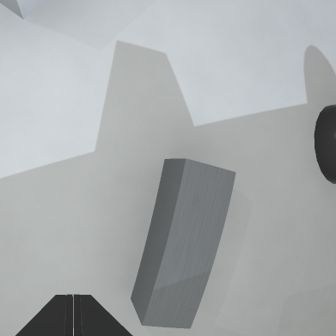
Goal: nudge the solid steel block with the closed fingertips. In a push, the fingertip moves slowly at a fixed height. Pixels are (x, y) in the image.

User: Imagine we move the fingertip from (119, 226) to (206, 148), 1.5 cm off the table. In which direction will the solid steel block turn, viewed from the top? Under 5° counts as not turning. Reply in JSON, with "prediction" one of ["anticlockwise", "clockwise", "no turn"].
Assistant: {"prediction": "clockwise"}
